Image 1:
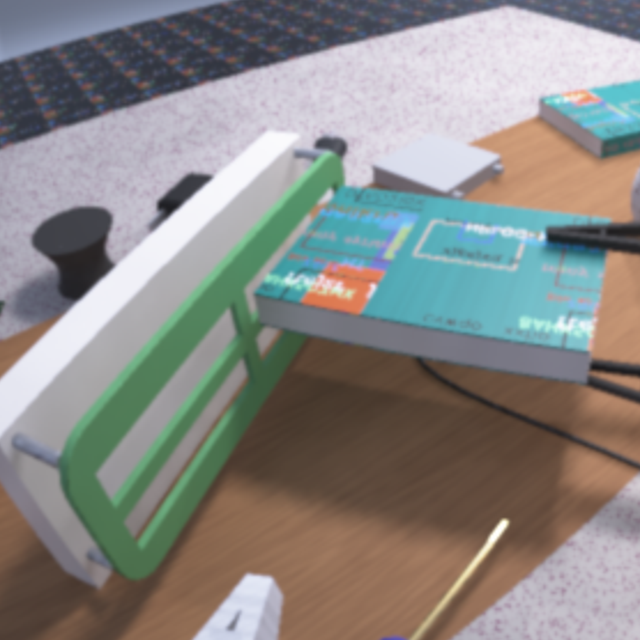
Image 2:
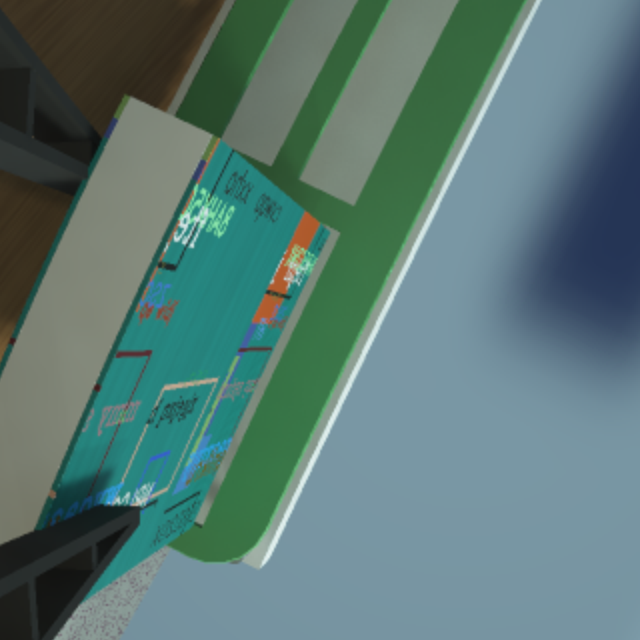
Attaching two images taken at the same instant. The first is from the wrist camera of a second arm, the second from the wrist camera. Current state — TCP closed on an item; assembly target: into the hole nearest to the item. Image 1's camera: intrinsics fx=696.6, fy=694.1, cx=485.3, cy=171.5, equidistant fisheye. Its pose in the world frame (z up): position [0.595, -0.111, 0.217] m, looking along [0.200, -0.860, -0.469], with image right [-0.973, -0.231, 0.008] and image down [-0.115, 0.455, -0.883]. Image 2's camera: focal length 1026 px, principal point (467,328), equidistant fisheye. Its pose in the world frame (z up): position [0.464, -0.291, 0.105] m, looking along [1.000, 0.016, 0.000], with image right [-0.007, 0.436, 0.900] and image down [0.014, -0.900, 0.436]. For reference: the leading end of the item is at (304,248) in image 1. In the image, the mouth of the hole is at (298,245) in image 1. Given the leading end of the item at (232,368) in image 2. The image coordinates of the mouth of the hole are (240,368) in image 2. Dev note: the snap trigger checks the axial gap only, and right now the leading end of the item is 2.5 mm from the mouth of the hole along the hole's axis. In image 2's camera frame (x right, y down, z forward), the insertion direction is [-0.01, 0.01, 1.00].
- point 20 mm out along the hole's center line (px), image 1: (341,253)
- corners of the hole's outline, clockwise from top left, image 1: (337,180), (340,211), (252,323), (244,289)
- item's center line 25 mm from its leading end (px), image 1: (359,257)
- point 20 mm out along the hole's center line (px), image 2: (222,370)
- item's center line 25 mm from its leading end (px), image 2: (208,371)
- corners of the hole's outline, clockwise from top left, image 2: (283,204), (340,232), (201,528), (146,499)
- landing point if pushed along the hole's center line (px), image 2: (234,368)
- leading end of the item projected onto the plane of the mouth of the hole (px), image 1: (299,247)
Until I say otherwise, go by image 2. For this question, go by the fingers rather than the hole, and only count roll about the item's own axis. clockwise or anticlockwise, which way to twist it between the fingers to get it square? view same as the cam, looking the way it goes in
anticlockwise
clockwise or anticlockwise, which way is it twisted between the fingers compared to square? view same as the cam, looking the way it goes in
clockwise
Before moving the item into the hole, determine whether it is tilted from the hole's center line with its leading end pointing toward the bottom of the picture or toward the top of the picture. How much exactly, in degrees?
0°
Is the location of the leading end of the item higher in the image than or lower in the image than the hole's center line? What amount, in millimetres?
0.0 mm
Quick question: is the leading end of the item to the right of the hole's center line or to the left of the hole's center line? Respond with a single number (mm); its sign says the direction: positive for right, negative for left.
-1.6
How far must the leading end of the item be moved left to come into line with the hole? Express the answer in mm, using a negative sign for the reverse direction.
-1.6
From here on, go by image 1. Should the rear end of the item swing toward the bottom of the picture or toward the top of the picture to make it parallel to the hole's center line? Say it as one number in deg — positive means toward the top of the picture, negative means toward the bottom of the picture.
0
